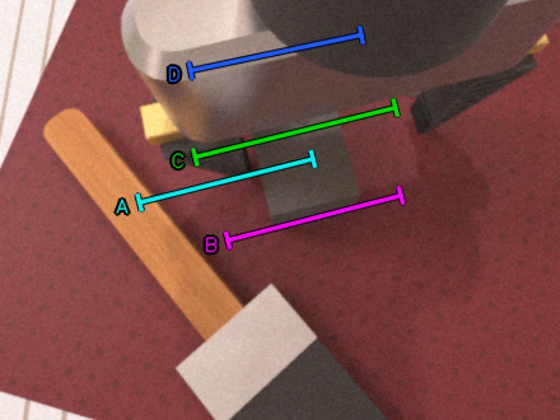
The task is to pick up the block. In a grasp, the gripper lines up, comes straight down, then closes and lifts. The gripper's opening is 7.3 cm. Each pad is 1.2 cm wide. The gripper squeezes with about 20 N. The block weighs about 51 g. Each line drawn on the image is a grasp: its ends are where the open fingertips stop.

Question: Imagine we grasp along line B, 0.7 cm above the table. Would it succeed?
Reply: Yes
